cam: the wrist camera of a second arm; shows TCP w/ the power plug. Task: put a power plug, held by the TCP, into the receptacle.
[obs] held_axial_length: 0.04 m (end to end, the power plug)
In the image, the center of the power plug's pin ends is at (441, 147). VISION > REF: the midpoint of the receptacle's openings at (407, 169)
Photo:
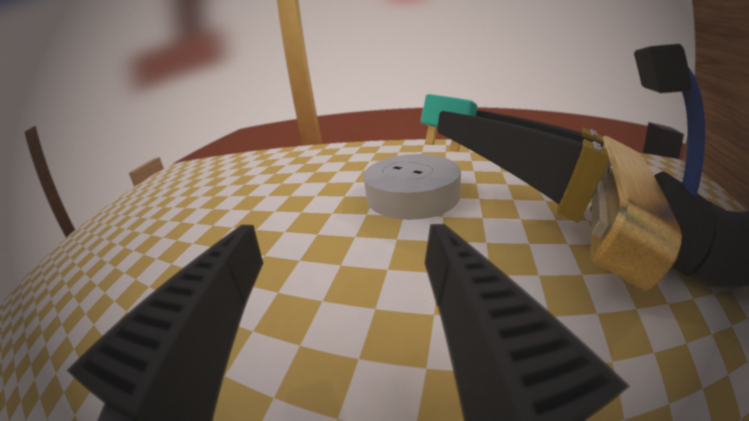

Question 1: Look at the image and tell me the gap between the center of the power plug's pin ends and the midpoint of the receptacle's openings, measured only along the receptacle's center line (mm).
24.9

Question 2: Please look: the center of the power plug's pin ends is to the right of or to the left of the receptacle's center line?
right

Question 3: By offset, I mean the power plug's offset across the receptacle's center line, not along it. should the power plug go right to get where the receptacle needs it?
no

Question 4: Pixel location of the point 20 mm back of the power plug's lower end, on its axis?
(446, 122)

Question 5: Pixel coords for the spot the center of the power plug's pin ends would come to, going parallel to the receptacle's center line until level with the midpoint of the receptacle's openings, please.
(442, 176)

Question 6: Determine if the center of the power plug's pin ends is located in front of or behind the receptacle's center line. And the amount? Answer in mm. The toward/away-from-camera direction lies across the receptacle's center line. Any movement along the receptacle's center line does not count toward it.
Can't tell exactly from this view: probably between 20.0 mm in front and 10.0 mm in front. I'd look again from closer, or from another side.

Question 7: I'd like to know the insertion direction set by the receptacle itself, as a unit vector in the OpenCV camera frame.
[0.12, 0.86, 0.50]

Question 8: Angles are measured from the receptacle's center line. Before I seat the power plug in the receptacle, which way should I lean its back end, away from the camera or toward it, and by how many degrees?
Toward the camera, by 14 degrees.

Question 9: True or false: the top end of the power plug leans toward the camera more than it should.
False
